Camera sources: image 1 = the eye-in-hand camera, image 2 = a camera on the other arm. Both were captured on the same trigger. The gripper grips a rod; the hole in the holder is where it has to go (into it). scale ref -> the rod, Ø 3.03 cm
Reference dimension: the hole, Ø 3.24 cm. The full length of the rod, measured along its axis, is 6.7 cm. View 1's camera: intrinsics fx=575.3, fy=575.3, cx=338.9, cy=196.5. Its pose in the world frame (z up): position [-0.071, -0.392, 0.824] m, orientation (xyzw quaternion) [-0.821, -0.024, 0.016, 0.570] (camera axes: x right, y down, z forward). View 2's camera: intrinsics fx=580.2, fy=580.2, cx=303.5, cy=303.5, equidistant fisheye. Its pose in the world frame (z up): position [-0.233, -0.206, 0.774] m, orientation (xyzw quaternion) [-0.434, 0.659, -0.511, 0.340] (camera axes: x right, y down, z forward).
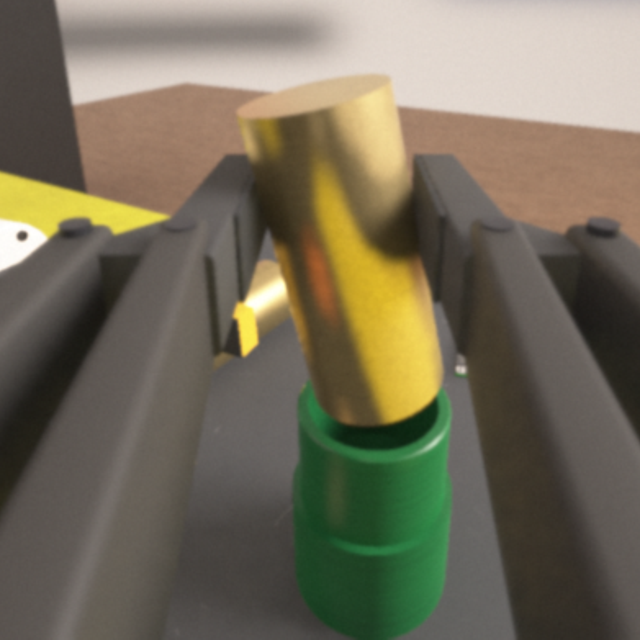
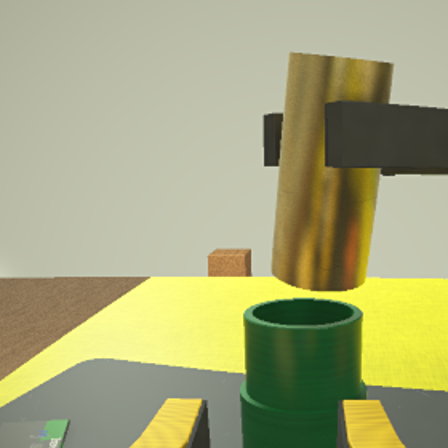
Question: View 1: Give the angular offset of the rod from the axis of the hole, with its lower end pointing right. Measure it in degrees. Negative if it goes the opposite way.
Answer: 12

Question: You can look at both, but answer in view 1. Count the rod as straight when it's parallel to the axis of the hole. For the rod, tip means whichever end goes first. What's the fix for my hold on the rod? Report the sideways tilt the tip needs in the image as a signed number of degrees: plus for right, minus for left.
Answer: -12°

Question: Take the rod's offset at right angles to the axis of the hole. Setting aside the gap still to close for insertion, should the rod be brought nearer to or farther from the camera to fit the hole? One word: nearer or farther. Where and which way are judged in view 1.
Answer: farther

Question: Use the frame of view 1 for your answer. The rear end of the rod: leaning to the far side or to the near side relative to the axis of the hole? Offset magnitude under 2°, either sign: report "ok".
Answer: ok
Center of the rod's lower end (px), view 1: [377, 376]
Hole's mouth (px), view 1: [373, 401]
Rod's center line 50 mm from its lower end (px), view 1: [332, 177]
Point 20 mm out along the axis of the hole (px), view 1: [375, 333]
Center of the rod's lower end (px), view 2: [318, 272]
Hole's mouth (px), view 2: [303, 311]
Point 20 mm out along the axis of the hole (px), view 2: [302, 248]
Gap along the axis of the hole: 11.9 mm
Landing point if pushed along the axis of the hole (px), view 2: [318, 309]
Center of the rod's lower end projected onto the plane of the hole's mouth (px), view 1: [376, 418]
